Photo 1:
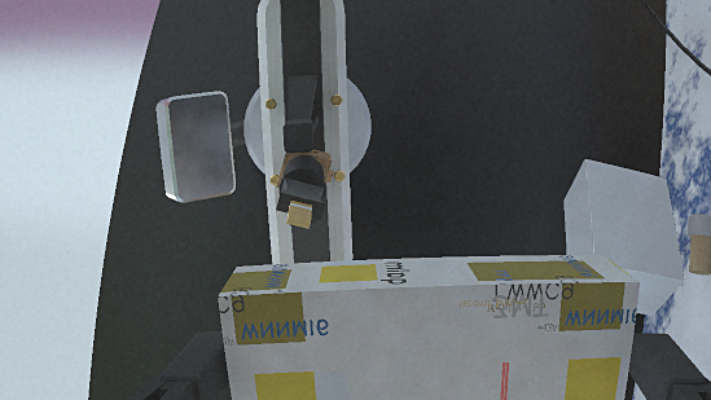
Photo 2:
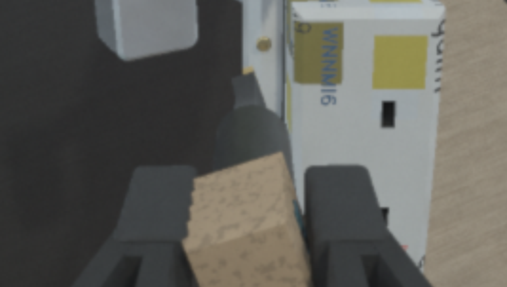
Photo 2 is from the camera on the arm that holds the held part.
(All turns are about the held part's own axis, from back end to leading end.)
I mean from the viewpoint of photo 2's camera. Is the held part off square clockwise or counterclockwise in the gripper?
Counterclockwise
